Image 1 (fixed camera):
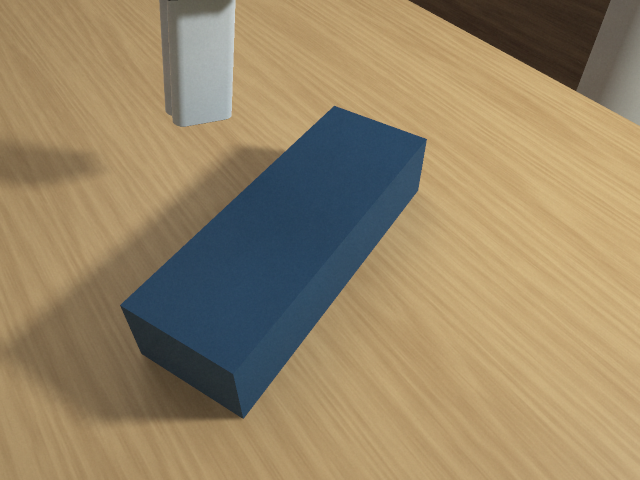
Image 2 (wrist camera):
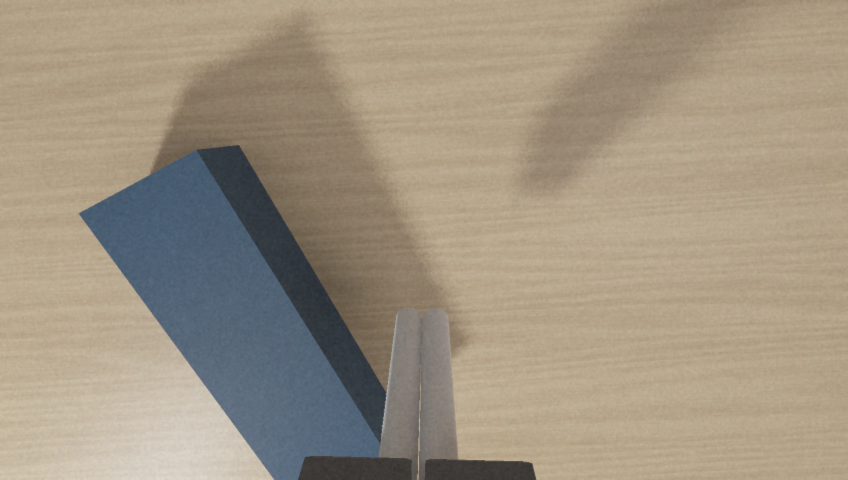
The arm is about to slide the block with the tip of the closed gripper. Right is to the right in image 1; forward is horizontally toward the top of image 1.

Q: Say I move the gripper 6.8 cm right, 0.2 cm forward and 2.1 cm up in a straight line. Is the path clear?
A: Yes
